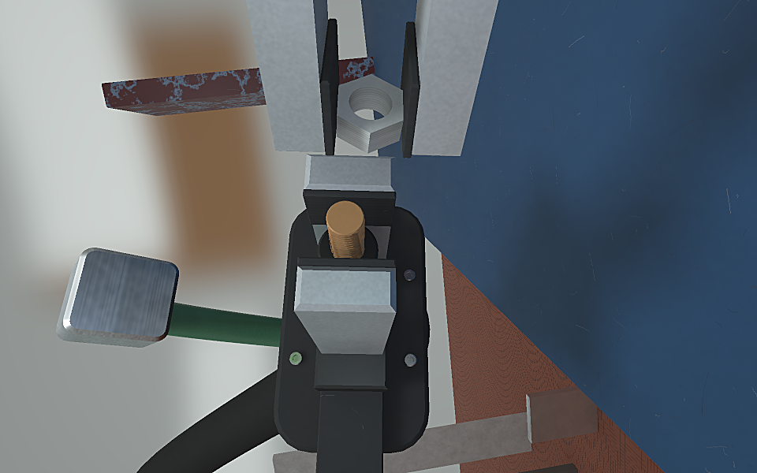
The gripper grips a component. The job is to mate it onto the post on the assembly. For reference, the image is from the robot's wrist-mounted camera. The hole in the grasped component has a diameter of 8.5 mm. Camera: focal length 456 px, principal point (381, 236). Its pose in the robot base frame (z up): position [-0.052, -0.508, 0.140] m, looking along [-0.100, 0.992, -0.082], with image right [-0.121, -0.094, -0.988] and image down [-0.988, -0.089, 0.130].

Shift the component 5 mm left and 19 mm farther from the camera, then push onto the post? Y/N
No. That move goes the wrong way. Swing the component's back end 4 degrees left and 4 degrees closer to the camera, pivoting on its leading end. Shift the component 5 mm left and 19 mm closer to the camera. Then slide it straight on.

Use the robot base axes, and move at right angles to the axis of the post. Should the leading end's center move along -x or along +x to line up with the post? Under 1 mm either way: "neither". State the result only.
-x

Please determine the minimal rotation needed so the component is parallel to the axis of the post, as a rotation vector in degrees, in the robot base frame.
[-4, -2, -3]

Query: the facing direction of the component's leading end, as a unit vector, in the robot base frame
[-0.50, 0.86, 0.08]

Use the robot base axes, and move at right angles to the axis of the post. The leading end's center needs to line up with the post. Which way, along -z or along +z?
+z

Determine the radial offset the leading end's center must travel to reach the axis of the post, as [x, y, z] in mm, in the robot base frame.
[-16.2, -8.2, 7.2]
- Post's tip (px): (345, 217)
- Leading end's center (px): (368, 125)
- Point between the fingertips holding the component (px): (369, 123)
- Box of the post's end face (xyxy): [326, 200, 364, 234]
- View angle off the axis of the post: 24 degrees
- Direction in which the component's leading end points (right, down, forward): [-0.10, 0.43, 0.90]
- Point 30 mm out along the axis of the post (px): (337, 130)
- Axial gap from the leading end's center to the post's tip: 4 mm
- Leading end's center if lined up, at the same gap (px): (344, 207)
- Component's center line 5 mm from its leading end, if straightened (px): (368, 110)
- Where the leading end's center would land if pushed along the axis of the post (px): (367, 137)
